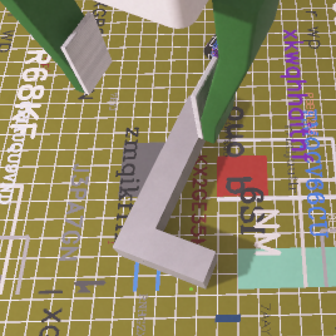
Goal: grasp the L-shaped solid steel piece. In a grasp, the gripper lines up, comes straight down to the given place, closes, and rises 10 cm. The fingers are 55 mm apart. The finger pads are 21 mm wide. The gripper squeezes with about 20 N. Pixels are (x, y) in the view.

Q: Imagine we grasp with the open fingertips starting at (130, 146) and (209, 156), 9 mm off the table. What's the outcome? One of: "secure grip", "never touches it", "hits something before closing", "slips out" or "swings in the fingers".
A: secure grip
